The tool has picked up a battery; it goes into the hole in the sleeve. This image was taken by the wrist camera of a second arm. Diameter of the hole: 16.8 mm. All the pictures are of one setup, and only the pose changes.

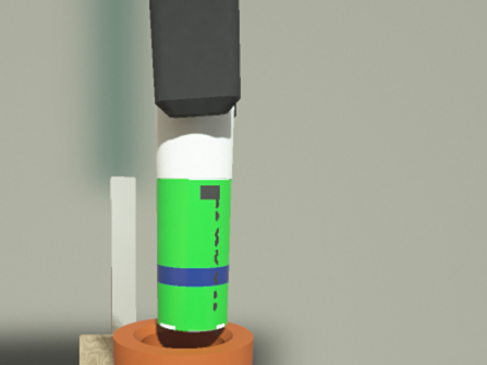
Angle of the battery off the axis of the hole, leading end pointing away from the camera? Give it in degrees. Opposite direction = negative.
0
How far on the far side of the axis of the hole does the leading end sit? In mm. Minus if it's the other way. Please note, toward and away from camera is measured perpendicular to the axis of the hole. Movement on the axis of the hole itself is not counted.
2.5
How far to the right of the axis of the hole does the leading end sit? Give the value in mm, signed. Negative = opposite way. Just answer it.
1.8
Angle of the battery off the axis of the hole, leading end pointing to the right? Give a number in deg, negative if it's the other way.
0

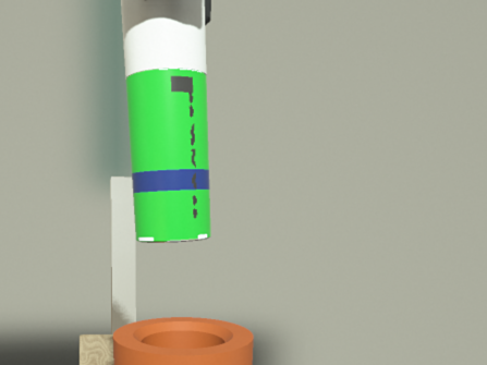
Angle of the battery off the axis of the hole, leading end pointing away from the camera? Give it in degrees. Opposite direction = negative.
-1
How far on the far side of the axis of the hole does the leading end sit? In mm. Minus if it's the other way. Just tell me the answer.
-0.2
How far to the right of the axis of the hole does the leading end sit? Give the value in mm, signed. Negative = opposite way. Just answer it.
-2.0
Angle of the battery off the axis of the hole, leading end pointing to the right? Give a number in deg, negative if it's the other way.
3

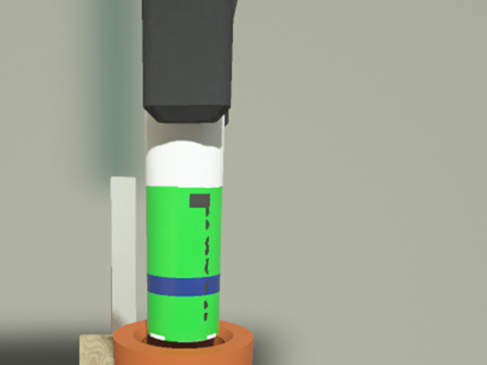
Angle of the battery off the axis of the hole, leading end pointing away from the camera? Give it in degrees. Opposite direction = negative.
0
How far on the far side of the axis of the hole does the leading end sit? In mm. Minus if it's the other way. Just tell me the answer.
0.0
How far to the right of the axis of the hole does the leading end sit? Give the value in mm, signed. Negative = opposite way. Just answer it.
0.0
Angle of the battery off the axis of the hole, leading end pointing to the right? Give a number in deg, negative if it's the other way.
0

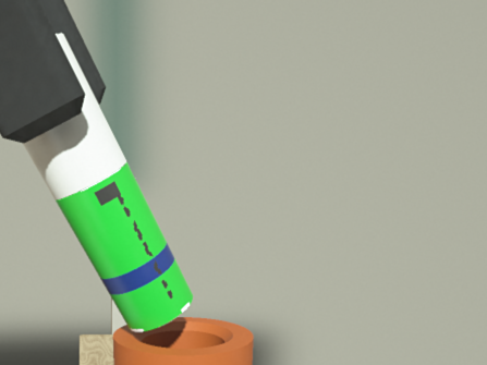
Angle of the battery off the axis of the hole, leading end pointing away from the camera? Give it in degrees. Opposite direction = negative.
12
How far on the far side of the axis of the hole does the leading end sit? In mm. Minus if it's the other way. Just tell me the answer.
0.3
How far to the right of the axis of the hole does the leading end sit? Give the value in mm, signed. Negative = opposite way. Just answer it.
-4.4
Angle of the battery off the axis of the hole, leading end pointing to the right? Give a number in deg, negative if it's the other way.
26

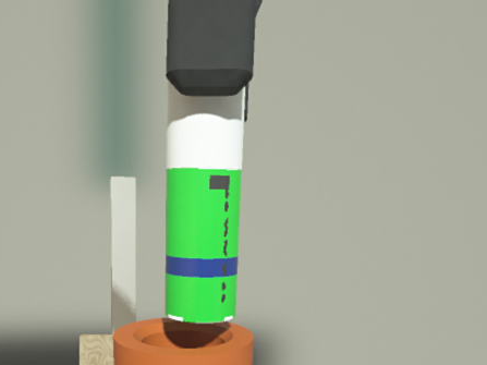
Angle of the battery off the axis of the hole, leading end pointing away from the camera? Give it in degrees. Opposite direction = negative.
-1
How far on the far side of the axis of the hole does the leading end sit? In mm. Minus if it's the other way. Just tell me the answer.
2.1
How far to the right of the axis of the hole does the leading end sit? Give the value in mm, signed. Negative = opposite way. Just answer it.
3.4
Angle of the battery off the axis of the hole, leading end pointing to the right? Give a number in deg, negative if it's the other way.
-1

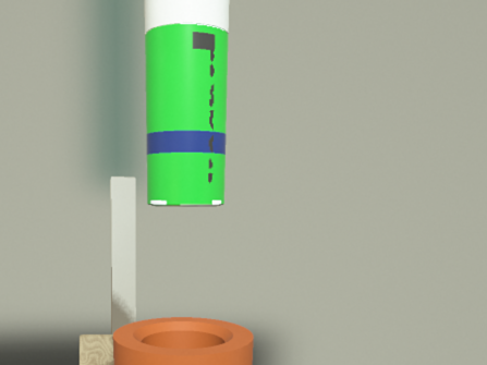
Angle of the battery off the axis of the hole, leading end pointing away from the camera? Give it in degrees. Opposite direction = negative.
0
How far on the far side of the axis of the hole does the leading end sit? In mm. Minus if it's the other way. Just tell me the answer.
-0.9
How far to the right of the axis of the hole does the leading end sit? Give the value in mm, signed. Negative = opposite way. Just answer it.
0.3
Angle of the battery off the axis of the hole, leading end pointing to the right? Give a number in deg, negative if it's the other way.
0
